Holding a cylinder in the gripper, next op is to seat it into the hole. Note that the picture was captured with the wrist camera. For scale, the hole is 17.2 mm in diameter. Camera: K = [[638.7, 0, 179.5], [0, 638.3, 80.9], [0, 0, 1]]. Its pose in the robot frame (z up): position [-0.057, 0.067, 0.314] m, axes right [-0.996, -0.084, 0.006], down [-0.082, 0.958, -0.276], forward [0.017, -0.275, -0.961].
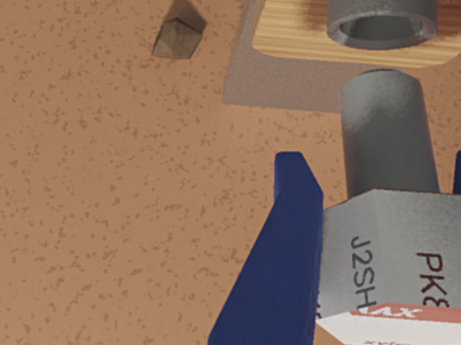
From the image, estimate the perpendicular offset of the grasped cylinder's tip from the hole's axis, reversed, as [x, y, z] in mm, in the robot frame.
[-0.1, 0.0, 1.1]
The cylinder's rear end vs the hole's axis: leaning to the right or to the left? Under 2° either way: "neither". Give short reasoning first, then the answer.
Tip at (378, 85)
30 mm back along its center line: (395, 221)
If it were straight, that would be at (379, 231)
The difference has a component of 16.4 px to the right
At about 5.51 px/mm, that's 16.4 / 5.51 = 3.0 mm
Its rear end leans asin(3.0 / 30) = 6° that way, so its tip points to the left
=> right
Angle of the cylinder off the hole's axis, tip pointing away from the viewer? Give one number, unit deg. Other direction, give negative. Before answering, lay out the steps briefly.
If it were straight, the cylinder would be seen about 74° from end-on
It's seen about 57° from end-on
Its rear end leans 74 - 57 = 17° toward the viewer, so its tip points away from the viewer
=> +17
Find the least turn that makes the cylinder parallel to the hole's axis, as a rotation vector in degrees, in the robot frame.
[-18, 0, -1]
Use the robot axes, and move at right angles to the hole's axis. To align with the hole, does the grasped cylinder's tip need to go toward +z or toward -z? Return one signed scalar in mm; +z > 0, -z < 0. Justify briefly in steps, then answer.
Move to the right ≈ 0.4 mm, along [-0.96, 0.00, 0.29]
Move away from the viewer ≈ -1.0 mm, along [-0.29, 0.00, -0.96]
z: 0.4 × 0.29 + -1.0 × -0.96 = 1.1 mm
=> +1.1
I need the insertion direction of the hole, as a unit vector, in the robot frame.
[0.00, -1.00, 0.00]
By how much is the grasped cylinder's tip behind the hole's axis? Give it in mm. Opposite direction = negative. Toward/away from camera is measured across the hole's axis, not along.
+1.0
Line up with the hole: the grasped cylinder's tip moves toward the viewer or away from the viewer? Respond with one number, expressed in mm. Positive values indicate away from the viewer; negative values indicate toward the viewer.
-1.0
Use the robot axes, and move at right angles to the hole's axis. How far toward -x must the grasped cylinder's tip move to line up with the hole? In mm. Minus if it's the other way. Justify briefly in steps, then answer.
Move to the right ≈ 0.4 mm, along [-0.96, 0.00, 0.29]
Move away from the viewer ≈ -1.0 mm, along [-0.29, 0.00, -0.96]
x: 0.4 × -0.96 + -1.0 × -0.29 = -0.1 mm
=> +0.1
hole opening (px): (380, 33)
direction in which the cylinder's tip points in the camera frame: [0.07, -0.83, 0.55]
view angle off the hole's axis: 69°
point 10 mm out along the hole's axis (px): (380, 78)
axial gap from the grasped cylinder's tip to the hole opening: 11.4 mm
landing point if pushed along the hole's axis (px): (378, 35)
